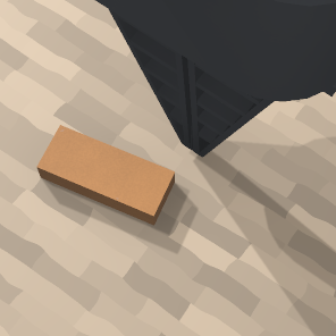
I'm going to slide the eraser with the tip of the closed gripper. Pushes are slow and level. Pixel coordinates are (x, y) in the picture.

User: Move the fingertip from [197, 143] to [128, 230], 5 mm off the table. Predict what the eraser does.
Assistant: It slides, and turns clockwise by about 55° (seen from above).
